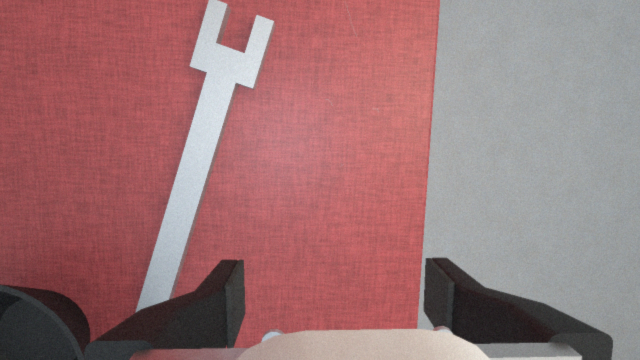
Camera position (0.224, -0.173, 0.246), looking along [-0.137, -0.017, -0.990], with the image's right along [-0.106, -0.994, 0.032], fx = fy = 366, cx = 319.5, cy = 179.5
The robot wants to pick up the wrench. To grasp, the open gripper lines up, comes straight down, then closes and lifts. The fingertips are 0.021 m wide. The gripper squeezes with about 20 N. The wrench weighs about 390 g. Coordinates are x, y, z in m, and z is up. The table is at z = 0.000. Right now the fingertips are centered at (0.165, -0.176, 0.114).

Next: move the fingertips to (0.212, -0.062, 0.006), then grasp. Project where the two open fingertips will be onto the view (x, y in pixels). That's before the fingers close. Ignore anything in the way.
(87, 168) and (193, 167)

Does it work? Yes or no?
No

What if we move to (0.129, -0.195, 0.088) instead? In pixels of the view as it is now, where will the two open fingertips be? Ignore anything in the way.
(305, 331) and (451, 329)

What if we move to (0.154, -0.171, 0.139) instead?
(220, 355) and (435, 351)
